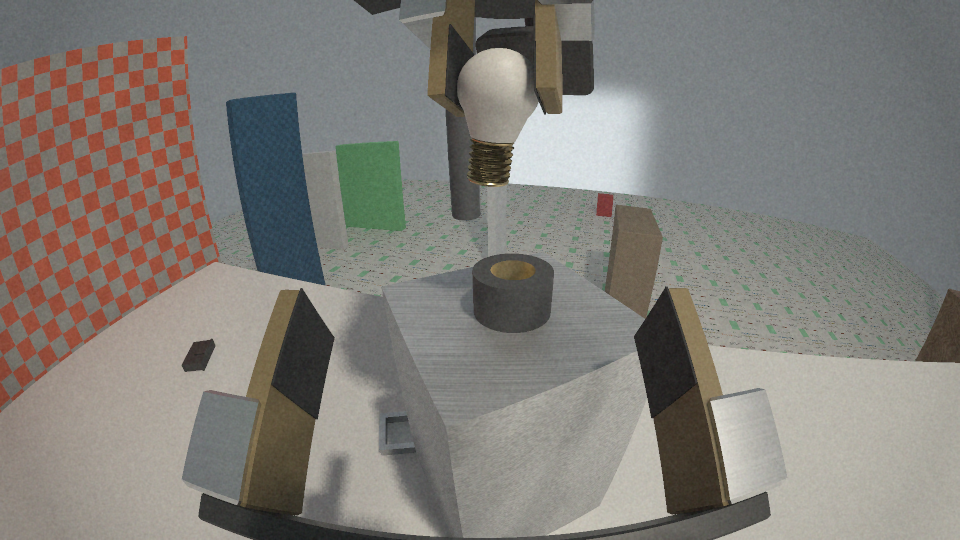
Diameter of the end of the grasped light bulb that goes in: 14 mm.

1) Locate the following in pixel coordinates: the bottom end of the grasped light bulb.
[487, 180]

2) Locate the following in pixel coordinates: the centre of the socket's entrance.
[513, 269]

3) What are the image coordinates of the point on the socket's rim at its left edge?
[490, 269]

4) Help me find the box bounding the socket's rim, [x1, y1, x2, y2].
[490, 260, 535, 280]

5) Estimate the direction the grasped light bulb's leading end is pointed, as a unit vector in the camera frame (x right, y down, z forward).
[-0.10, 0.84, 0.53]

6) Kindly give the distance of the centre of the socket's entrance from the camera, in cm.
12.1 cm

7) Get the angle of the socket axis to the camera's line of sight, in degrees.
64 deg

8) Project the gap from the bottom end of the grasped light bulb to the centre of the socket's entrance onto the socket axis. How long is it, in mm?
29.2 mm

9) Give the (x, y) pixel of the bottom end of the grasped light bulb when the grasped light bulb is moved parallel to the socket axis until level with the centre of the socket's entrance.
[489, 263]

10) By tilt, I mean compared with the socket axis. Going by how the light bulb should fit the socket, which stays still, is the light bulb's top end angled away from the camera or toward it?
The top end is angled 6 degrees toward the camera.

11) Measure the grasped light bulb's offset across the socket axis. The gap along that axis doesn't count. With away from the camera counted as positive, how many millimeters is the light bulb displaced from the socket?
5.0 mm

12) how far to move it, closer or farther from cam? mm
closer, 5.0 mm

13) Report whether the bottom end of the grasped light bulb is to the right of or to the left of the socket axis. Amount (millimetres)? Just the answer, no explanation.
Left, 8.3 mm
